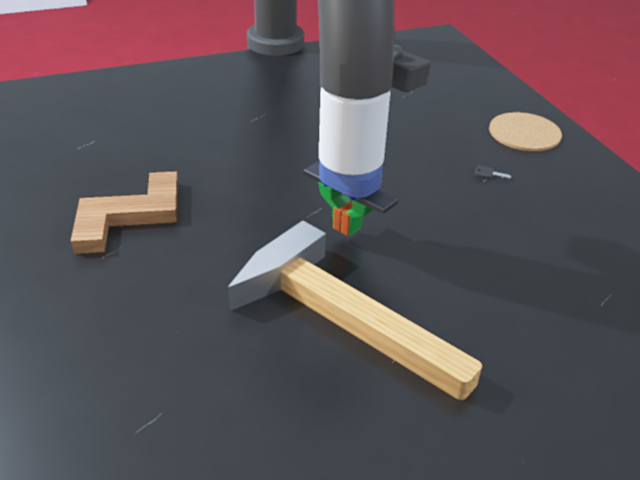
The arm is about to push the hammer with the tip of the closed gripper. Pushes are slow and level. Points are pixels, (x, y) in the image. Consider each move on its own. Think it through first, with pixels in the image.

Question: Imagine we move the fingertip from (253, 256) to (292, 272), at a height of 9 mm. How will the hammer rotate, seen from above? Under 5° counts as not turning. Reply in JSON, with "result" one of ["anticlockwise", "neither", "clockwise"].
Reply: Center of mass: (290, 267)
The line of the push goes through the center of mass.
That leaves almost no lever to turn it.
Answer: {"result": "neither"}

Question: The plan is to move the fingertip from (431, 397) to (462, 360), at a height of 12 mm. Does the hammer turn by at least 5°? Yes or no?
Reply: Center of mass: (290, 267)
Looking along the push, its line passes 186 mm right of the center of mass.
Pushing on the right turns it counterclockwise.
Answer: Yes

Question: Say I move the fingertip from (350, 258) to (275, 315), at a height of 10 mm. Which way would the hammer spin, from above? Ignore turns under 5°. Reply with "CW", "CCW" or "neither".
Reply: Center of mass: (290, 267)
Looking along the push, its line passes 31 mm left of the center of mass.
Pushing on the left turns it clockwise.
Answer: CW

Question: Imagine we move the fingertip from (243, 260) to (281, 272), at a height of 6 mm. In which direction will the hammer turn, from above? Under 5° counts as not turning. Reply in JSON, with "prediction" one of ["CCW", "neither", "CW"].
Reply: Center of mass: (290, 267)
Looking along the push, its line passes 1 mm right of the center of mass.
That leaves almost no lever to turn it.
Answer: {"prediction": "neither"}

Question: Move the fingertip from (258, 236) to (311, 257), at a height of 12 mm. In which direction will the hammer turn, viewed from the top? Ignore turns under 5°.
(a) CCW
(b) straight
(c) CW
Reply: Center of mass: (290, 267)
Looking along the push, its line passes 26 mm left of the center of mass.
Pushing on the left turns it clockwise.
Answer: c
